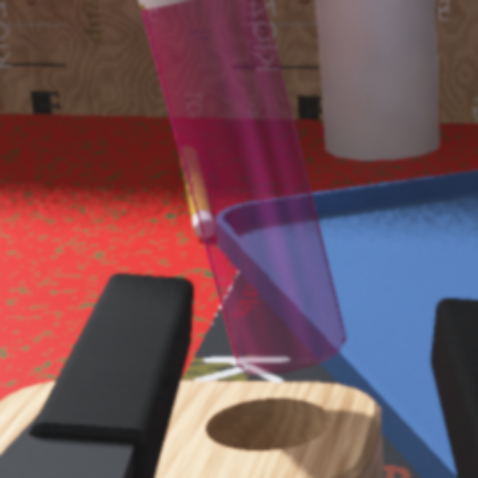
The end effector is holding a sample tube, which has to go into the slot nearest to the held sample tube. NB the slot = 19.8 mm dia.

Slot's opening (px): (267, 423)
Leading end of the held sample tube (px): (293, 355)
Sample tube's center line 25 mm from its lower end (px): (254, 204)
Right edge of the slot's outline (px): (330, 418)
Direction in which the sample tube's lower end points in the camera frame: [0.23, 0.94, 0.25]
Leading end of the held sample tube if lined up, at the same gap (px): (263, 367)
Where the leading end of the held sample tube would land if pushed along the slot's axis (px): (296, 410)
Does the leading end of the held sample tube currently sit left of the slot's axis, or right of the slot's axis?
Right
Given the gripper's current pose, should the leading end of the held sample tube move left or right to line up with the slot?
Left
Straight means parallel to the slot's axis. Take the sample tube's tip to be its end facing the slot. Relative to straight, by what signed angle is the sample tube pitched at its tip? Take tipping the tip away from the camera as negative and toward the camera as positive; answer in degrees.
+5°
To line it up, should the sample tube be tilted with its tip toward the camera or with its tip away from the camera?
Tilt it 5° with its tip away from the camera.
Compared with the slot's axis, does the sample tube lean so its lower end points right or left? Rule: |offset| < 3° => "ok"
Right
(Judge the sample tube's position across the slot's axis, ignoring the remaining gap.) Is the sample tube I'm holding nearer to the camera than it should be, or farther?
It's farther than it should be.
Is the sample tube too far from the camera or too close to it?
Too far from the camera, by 4.2 mm.
